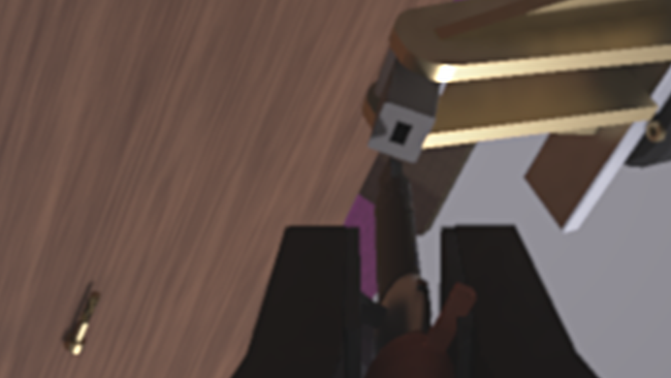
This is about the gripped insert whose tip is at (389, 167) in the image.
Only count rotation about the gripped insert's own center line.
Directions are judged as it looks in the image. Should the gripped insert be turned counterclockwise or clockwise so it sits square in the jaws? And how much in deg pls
counterclockwise, 26°
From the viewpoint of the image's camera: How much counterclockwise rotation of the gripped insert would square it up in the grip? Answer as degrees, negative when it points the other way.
26
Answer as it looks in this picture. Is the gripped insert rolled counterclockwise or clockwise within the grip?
clockwise
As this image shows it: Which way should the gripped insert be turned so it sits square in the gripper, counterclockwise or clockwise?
counterclockwise
